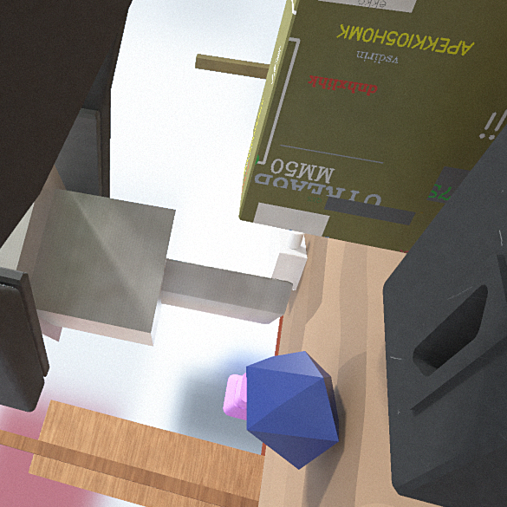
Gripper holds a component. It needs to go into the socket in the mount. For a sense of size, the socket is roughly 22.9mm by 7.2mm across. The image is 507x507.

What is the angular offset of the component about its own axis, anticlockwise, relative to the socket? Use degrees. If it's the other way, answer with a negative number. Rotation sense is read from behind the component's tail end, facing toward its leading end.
-22
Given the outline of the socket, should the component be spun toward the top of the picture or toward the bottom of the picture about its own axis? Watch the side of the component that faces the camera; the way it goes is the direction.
Up
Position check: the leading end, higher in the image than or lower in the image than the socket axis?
Lower
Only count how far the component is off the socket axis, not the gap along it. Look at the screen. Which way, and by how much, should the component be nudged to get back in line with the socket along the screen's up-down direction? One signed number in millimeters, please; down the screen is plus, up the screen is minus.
-1 mm
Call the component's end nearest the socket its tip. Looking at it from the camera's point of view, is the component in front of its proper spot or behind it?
behind
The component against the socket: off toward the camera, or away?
away
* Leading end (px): [277, 307]
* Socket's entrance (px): [447, 338]
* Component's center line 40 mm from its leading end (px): [56, 263]
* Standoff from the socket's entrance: 26 mm
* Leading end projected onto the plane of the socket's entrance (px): [436, 342]
